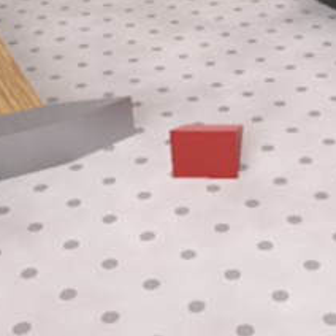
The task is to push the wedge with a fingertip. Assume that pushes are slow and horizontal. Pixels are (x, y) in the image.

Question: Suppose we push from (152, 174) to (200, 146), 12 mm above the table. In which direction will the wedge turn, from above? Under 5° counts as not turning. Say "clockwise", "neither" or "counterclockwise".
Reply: clockwise
